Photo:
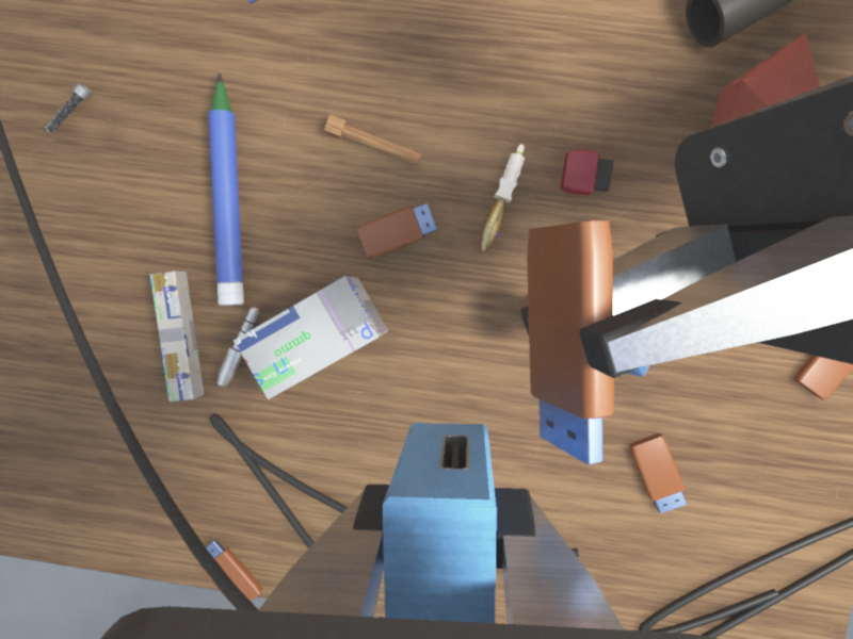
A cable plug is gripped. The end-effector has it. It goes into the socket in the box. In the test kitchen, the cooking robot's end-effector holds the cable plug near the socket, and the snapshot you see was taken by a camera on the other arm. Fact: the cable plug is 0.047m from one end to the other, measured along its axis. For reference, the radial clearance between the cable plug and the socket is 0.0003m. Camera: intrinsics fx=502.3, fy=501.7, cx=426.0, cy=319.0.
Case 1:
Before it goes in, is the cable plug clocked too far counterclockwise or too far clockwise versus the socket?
counterclockwise
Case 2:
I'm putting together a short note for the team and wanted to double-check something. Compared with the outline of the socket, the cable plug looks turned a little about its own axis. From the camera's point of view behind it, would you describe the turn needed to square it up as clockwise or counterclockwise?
Clockwise
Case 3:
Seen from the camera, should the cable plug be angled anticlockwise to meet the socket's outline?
No
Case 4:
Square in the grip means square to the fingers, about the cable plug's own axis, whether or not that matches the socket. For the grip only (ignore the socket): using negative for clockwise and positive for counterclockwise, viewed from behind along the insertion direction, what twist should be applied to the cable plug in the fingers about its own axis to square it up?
-10°
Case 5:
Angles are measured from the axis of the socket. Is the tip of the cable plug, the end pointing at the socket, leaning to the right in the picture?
Yes
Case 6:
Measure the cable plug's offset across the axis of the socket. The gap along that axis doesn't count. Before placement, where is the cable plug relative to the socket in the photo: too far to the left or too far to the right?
It's too far to the right.
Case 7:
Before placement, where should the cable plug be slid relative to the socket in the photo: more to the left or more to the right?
It should be slid more to the left.
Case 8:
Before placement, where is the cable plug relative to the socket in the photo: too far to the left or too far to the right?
It's too far to the right.
